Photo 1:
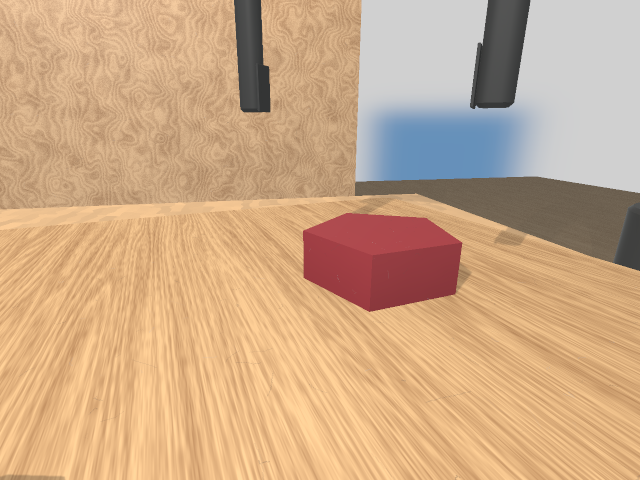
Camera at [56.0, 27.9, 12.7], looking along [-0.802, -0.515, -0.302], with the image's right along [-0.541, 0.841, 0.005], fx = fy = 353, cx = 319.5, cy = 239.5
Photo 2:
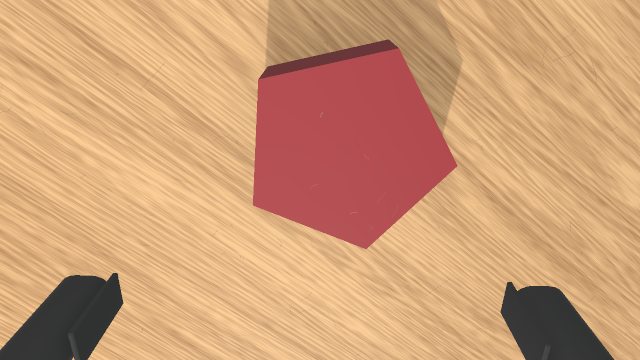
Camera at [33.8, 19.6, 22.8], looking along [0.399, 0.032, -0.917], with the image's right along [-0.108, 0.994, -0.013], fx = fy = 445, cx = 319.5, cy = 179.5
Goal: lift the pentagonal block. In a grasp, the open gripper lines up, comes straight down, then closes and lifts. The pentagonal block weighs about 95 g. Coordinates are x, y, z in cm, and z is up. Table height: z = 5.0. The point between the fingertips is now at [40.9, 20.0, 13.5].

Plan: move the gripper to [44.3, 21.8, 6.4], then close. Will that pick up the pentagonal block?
No.

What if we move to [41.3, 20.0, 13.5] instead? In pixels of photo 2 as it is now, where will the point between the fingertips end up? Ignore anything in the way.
[310, 303]

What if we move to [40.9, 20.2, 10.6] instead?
[318, 234]

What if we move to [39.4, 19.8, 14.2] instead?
[308, 254]
